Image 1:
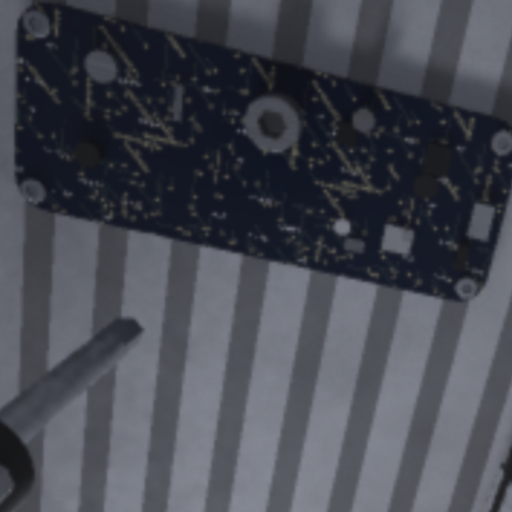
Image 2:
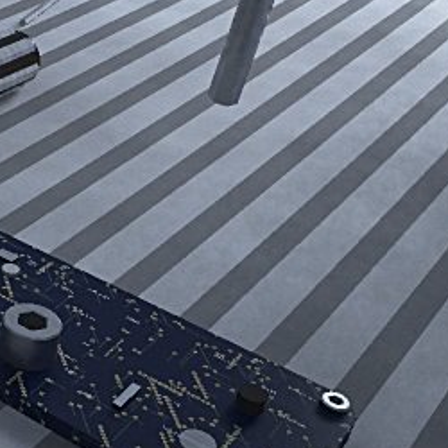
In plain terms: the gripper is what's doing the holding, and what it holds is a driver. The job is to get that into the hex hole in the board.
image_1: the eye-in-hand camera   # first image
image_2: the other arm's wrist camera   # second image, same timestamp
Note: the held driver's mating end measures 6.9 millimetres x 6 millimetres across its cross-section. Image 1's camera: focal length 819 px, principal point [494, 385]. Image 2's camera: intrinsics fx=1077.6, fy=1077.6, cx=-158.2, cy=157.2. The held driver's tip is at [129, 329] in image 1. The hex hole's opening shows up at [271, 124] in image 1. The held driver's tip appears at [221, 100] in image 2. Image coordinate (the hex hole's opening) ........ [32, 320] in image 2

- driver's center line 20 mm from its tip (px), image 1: [85, 365]
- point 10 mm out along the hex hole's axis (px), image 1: [264, 130]
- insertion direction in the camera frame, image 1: [-0.06, -0.43, 0.90]
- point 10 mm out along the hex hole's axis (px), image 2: [38, 285]
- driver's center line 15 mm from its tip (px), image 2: [242, 41]
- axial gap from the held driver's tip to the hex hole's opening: 4.91 cm
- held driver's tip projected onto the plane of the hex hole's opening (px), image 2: [178, 276]
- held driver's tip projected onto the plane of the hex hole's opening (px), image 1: [191, 263]
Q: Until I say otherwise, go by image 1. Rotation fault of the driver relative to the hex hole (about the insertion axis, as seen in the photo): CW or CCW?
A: CCW
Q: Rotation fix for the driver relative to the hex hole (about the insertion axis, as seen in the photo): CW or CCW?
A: CW
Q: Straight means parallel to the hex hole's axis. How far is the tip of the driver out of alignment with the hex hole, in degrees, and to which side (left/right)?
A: 5 degrees, right
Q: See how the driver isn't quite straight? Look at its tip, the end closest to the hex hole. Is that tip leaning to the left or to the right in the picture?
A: Right
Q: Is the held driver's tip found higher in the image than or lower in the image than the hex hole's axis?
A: lower
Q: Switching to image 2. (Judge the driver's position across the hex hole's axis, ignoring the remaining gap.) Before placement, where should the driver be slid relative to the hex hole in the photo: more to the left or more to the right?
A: It should be slid more to the left.
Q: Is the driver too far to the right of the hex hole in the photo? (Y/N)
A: Y
